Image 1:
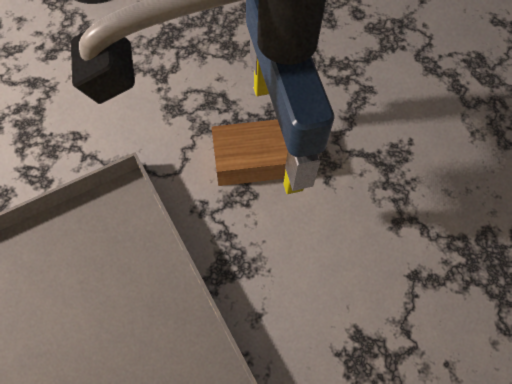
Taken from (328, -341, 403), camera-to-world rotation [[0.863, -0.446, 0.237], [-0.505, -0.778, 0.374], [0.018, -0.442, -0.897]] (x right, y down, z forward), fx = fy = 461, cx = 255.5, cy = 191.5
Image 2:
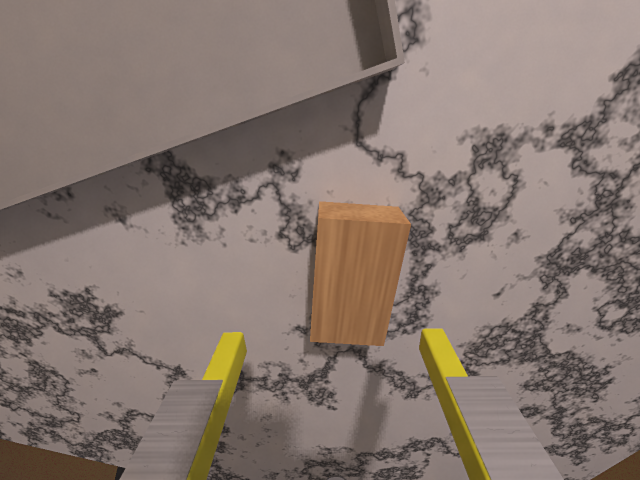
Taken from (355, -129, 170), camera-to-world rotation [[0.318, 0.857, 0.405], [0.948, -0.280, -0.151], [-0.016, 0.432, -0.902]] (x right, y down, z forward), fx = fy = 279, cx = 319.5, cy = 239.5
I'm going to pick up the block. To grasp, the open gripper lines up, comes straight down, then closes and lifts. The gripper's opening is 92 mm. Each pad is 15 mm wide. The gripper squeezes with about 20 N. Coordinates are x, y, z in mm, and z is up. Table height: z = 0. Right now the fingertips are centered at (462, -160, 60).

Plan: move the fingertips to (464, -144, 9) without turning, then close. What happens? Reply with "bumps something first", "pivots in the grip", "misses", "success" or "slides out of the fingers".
success

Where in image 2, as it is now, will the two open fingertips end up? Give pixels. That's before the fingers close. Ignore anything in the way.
(286, 282) and (420, 279)

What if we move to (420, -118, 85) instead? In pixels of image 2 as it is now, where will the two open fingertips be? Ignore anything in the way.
(282, 287) and (536, 281)

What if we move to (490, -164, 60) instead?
(259, 377) and (420, 375)

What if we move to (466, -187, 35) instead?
(219, 325) and (365, 322)
